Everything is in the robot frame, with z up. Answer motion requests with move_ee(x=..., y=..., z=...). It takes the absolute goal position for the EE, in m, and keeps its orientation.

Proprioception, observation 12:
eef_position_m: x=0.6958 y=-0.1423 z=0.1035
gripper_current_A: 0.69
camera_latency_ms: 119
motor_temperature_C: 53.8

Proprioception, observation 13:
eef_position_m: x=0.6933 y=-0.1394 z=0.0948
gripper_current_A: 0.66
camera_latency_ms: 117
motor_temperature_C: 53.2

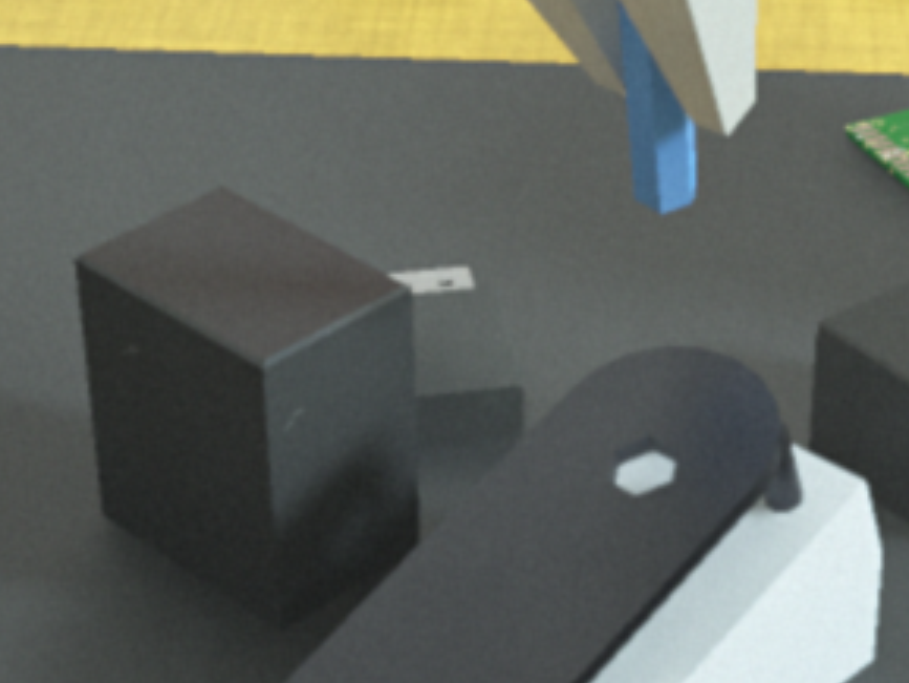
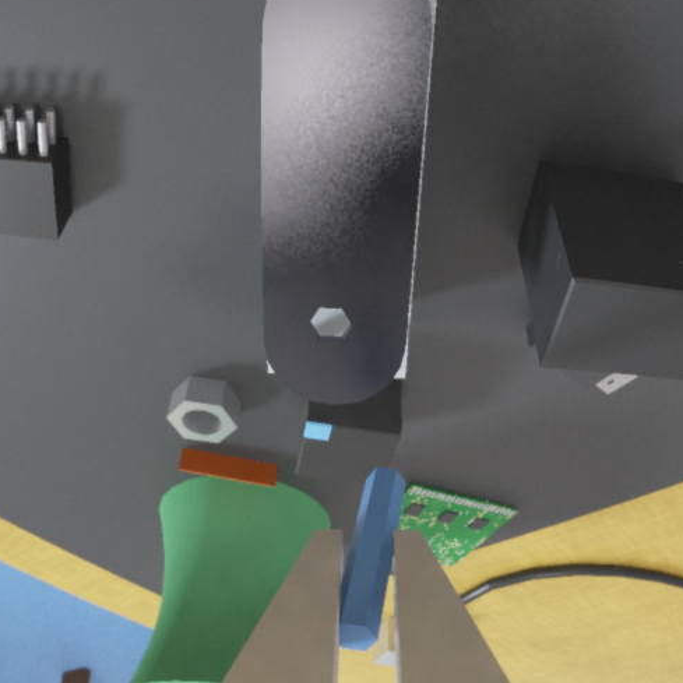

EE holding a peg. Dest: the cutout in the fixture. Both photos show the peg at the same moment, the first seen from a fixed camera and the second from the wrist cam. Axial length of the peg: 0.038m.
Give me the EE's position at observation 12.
x=0.6958 y=-0.1423 z=0.1035
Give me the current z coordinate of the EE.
0.0948 m
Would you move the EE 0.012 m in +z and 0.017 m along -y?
move_ee(x=0.6933, y=-0.1564, z=0.1068)
